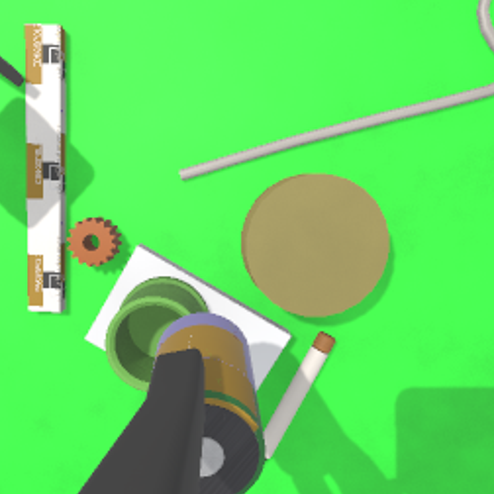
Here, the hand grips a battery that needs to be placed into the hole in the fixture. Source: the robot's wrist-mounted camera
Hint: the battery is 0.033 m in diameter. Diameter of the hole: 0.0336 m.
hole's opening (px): (154, 345)
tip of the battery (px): (203, 355)
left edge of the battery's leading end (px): (156, 355)
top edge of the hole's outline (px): (153, 306)
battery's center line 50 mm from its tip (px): (201, 432)
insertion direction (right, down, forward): [0.02, -0.18, 0.98]
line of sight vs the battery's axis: 25°
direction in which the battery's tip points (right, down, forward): [0.00, -0.34, 0.94]
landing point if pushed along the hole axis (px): (205, 333)
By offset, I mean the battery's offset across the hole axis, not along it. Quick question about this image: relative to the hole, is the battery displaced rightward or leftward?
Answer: It's displaced rightward.
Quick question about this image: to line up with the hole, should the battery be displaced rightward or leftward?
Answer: It should be displaced leftward.
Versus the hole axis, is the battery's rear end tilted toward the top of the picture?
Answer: no
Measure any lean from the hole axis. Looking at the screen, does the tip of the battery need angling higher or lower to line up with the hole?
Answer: Lower
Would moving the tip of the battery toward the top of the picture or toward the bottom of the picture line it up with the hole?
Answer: down
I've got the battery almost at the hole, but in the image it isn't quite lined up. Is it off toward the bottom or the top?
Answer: top
